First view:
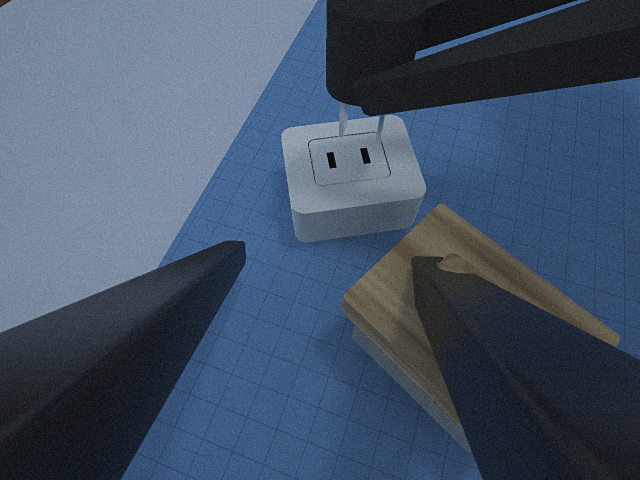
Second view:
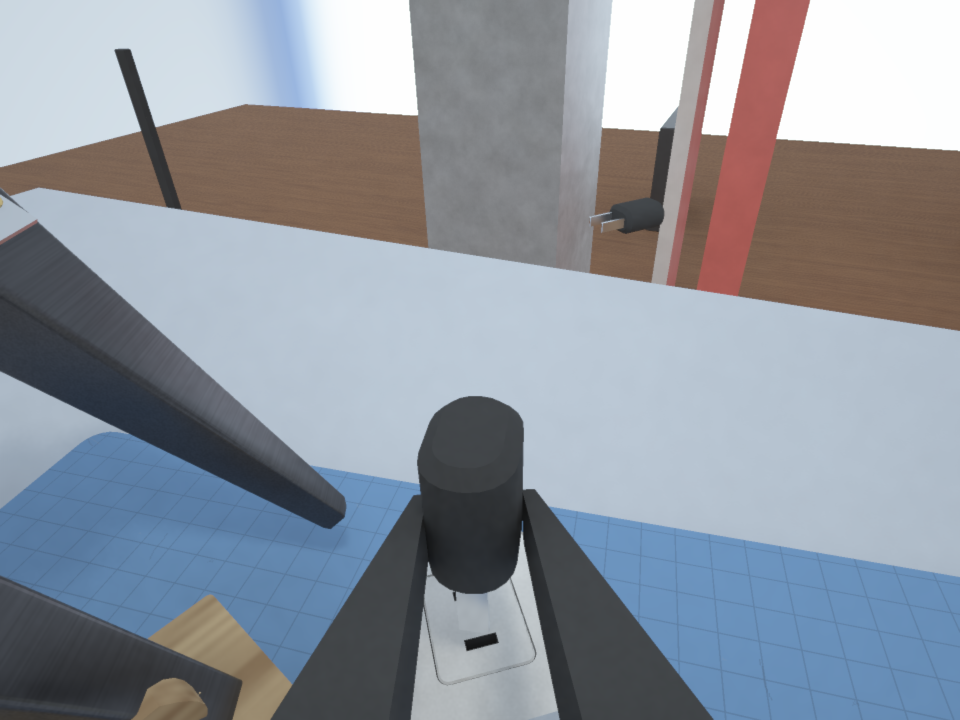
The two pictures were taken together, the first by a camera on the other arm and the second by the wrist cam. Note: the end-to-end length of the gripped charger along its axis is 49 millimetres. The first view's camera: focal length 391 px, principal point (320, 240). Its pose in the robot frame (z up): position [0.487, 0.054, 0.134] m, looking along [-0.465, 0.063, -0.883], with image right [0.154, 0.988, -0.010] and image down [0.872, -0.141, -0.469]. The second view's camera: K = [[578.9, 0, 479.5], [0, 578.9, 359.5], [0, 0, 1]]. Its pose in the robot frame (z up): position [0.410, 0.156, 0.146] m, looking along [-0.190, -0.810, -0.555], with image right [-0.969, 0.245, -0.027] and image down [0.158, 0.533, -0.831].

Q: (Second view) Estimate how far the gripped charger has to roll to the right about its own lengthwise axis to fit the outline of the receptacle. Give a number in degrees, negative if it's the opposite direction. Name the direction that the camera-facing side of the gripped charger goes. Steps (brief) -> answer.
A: Across its tip, its midline runs from (465, 600) to (493, 604)
Matched to the receptacle, that would run from (465, 605) to (493, 598)
So it's rolled about 24° to the left
=> 24
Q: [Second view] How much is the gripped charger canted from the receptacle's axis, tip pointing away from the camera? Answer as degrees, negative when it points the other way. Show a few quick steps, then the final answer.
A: If it were straight, the gripped charger would be seen about 34° from end-on
It's seen about 34° from end-on
Its tail end leans 34 - 34 = 0°
=> 0
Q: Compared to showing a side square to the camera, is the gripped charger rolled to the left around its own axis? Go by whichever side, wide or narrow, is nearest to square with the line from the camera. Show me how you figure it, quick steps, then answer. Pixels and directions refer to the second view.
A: Across its tip, its midline runs from (465, 600) to (493, 604)
Square to the camera, that would run from (465, 602) to (493, 601)
So it's rolled about 12° to the left
=> Yes
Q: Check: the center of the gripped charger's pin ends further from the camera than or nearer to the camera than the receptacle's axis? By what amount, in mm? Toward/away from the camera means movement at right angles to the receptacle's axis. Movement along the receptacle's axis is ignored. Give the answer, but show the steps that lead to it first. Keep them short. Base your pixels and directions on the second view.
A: The second view: tip at (479, 602), receptacle at (474, 616)
The first view: tip at (360, 134), receptacle at (348, 157)
Let g be the gap along the axis, d the offset away from the second view's camera, and s the offset to the right in the second view
s ≈ 1.2 mm
In the second view it looks 2.8 mm out along the axis: 0.54 g + 0.84 d - 0.01 s = 2.8
In the first view it looks 8.1 mm out along the axis: 0.64 g - 0.04 d + 0.77 s = 8.1
Solving: g = 11.0 mm, d = -3.7 mm
=> Nearer, 3.7 mm
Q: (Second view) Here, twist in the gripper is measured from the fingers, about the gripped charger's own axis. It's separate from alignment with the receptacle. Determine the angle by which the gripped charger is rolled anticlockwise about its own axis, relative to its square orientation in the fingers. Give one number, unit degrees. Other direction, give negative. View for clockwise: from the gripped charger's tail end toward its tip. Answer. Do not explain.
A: -12
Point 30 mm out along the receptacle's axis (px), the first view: (353, 92)
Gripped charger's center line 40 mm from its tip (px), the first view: (373, 23)
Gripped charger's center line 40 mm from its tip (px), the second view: (473, 468)
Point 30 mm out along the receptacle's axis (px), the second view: (470, 530)
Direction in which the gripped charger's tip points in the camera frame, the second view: [0.03, 0.83, 0.56]
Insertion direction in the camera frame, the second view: [0.03, 0.83, 0.56]
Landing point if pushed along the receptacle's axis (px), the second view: (480, 630)
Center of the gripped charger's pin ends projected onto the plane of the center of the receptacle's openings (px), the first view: (358, 155)
